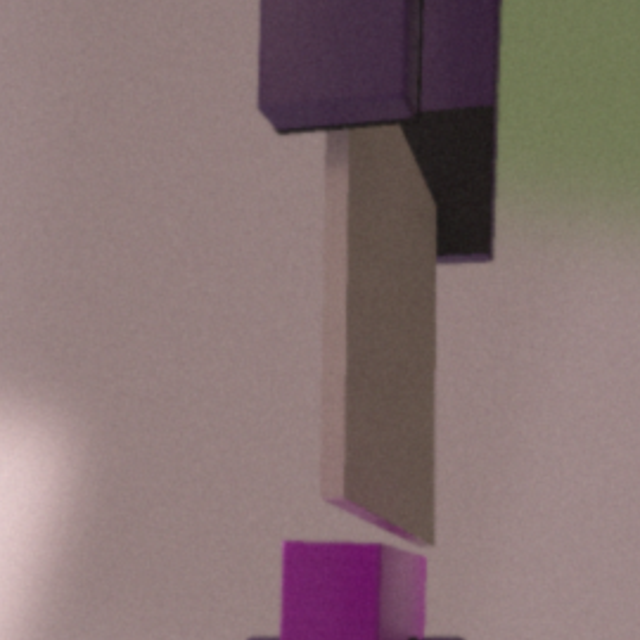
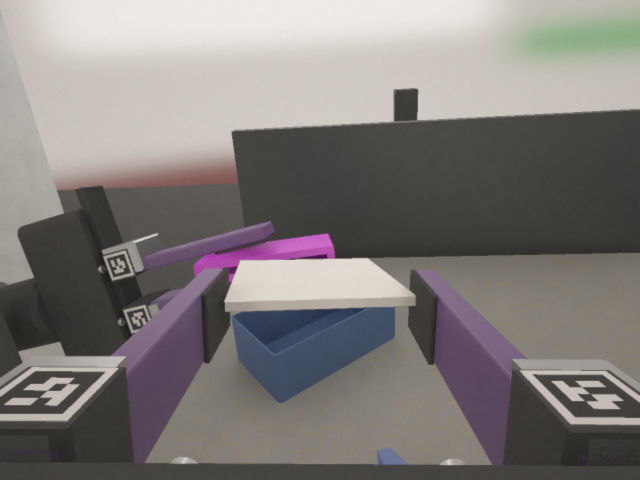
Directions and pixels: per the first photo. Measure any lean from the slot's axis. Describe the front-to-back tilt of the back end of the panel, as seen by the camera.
Leaning away from the camera

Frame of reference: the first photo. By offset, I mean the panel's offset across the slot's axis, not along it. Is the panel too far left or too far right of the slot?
right

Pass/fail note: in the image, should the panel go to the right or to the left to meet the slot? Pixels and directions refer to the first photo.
To the left

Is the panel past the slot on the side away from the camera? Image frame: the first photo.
Yes

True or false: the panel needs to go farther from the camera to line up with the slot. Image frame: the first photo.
False

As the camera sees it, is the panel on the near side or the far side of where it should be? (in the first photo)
the far side
